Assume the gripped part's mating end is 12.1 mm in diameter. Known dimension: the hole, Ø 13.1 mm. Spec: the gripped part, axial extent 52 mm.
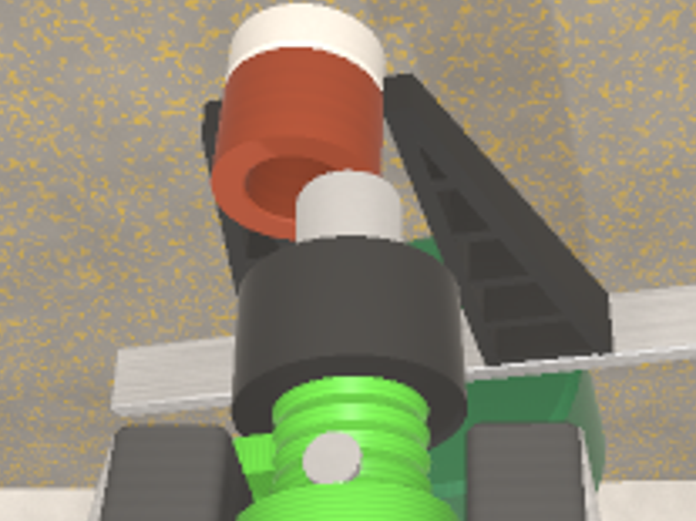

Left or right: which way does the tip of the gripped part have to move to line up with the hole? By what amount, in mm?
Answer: 6.5 mm left
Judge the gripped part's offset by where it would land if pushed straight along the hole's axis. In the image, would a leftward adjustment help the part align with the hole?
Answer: Yes
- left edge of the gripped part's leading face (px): (299, 200)
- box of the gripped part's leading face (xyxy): [299, 170, 398, 231]
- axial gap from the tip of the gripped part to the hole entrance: 8.7 mm
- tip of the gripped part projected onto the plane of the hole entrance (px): (352, 145)
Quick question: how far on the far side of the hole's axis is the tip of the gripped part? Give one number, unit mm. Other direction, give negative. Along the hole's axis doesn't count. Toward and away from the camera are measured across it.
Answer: -9.9
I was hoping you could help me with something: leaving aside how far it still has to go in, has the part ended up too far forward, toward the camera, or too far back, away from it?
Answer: forward
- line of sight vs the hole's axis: 52 degrees
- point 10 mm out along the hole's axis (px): (290, 255)
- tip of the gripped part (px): (349, 202)
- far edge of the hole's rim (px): (294, 221)
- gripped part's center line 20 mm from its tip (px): (350, 349)
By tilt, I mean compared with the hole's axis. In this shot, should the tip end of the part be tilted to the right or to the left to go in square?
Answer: It should be tilted to the right.
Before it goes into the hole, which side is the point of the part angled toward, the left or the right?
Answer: It's angled toward the left.
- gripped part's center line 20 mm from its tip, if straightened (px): (340, 350)
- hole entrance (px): (296, 191)
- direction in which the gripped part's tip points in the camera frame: [-0.07, -0.82, 0.57]
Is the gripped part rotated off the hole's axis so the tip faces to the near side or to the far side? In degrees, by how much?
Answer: 1 degree to the far side
